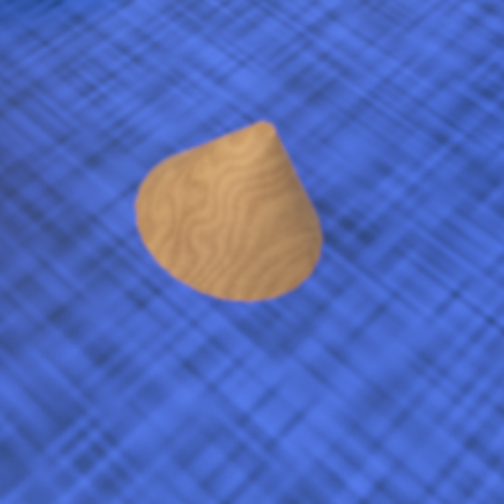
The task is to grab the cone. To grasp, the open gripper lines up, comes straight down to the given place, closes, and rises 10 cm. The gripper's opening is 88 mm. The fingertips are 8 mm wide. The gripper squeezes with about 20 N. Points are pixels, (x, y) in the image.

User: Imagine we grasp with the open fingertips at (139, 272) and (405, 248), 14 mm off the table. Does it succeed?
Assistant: No
